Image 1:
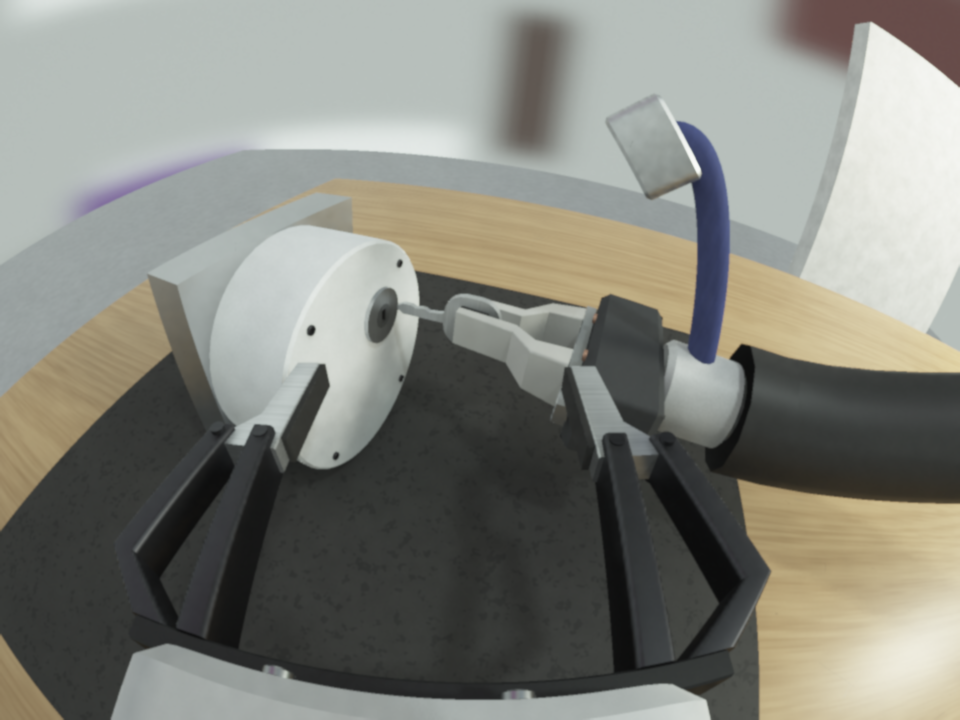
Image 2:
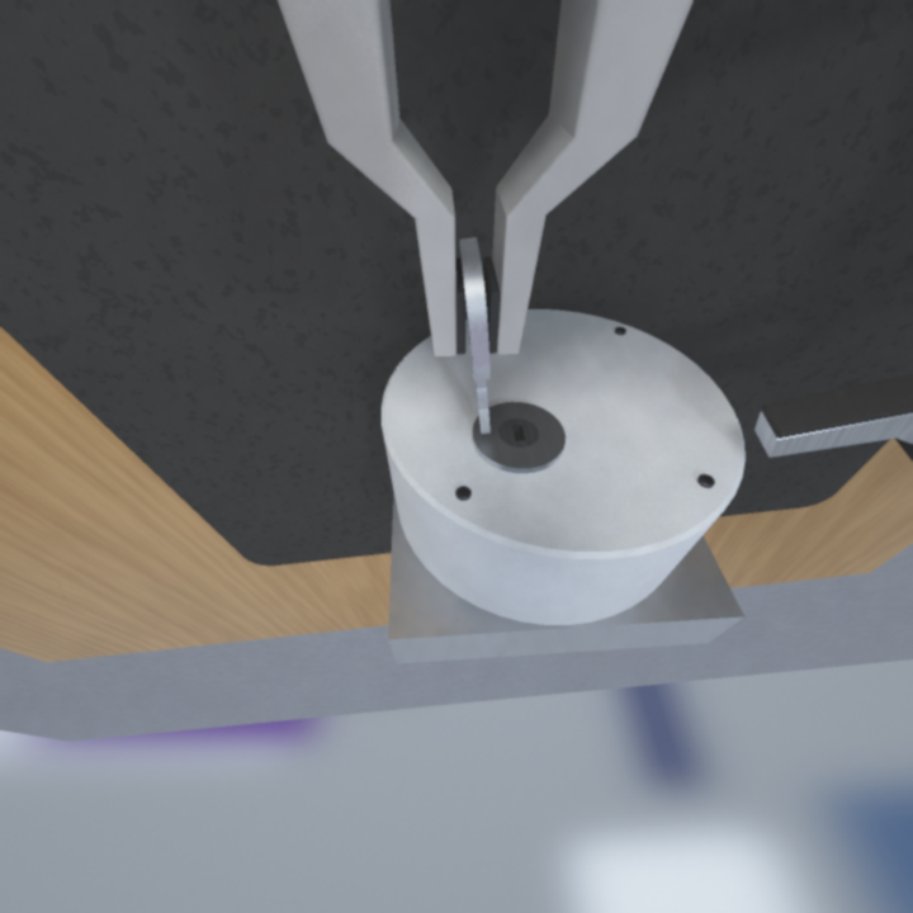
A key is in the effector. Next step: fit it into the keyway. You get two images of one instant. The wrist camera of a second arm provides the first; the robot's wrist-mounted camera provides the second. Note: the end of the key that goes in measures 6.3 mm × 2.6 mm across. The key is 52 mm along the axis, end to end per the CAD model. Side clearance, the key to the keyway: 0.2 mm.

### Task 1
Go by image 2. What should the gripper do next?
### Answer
Swing the key's rear end 7 deg to the right, pivoting on its leading end. Move the key 9.9 mm to the right and 3.2 mm away from the viewer. Then slide it straight in.
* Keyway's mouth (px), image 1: (383, 315)
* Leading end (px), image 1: (398, 305)
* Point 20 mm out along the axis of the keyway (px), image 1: (419, 326)
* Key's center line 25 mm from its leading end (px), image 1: (445, 316)
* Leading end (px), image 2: (485, 430)
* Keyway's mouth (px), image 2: (518, 432)
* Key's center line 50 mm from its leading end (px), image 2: (470, 260)
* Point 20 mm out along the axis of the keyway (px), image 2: (527, 380)
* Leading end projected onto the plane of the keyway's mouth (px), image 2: (484, 436)
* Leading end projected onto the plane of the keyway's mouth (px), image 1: (394, 304)
